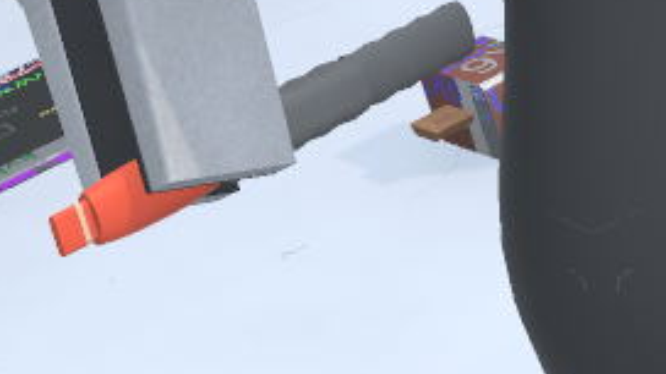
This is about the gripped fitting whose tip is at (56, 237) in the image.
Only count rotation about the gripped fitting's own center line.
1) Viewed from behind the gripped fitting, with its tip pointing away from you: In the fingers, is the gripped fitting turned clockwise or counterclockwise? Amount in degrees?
Counterclockwise, 15 deg

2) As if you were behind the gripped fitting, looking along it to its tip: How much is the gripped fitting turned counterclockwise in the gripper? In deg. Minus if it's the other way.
15

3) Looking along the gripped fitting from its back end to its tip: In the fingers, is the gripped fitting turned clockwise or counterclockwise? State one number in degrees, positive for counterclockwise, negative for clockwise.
15
